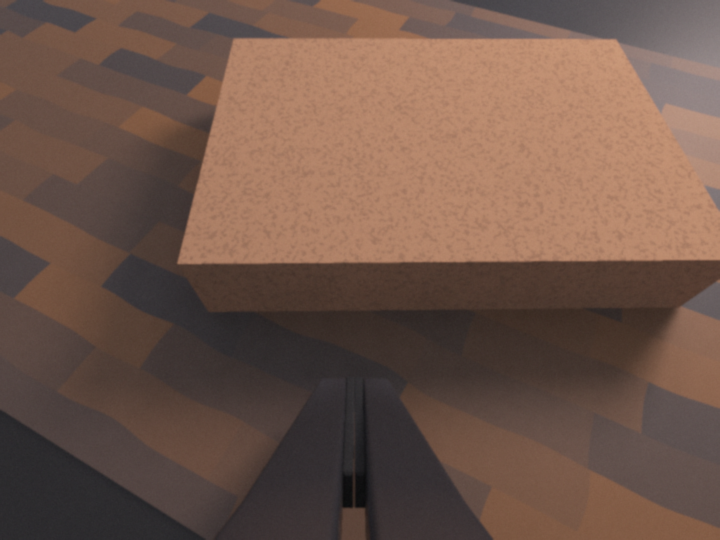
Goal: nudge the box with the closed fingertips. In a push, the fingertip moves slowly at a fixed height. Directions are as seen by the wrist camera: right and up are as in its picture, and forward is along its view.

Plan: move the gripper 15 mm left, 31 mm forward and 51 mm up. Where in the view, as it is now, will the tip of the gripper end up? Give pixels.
(313, 215)

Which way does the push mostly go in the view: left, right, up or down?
up

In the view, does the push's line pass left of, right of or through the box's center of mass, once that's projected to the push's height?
Left of it

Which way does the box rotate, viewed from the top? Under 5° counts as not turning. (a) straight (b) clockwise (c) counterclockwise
b
